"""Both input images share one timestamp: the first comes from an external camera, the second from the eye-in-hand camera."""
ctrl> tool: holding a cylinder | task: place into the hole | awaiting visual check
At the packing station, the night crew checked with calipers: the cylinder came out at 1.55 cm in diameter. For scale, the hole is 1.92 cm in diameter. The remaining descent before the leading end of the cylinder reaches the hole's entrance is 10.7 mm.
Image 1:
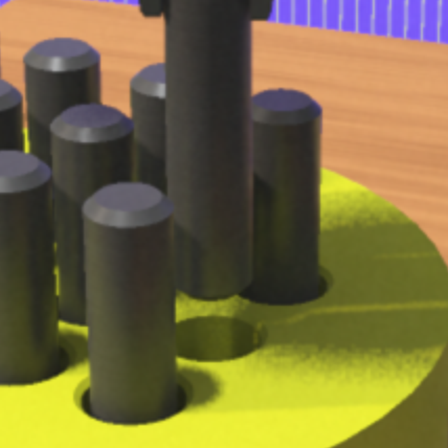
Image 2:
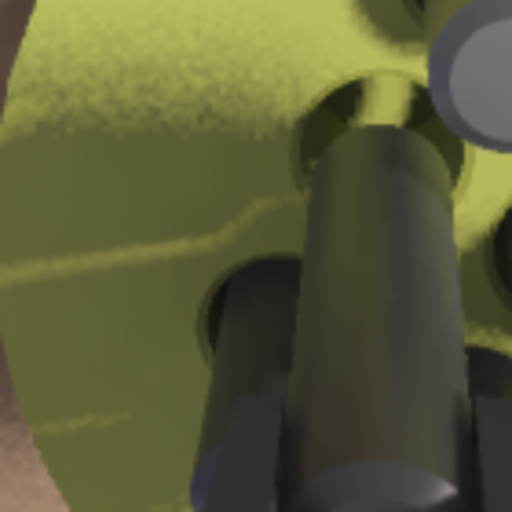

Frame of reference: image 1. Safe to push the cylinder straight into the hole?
Yes. It's lined up and straight, so slide it straight in.
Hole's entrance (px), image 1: (211, 334)
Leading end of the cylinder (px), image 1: (210, 287)
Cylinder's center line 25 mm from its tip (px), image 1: (209, 164)
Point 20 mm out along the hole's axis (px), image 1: (210, 239)
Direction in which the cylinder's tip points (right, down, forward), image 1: [-0.03, 0.90, 0.44]
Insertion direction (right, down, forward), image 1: [-0.03, 0.89, 0.45]
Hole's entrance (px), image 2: (382, 157)
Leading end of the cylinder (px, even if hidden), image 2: (380, 183)
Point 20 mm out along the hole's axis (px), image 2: (381, 227)
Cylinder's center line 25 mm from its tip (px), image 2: (380, 284)
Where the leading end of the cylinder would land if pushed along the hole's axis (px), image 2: (381, 147)
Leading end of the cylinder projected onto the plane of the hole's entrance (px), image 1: (211, 337)
